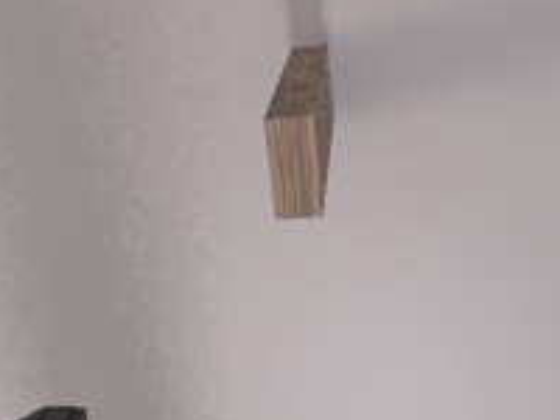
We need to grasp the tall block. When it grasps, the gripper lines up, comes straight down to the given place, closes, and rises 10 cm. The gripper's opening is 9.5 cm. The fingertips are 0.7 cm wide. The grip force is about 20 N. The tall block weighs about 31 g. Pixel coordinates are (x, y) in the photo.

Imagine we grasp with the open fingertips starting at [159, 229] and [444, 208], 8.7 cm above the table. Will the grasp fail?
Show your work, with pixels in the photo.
Way in: clear.
Between the pads: nothing. They close 0.6 cm to the side of it.
Answer: Yes.
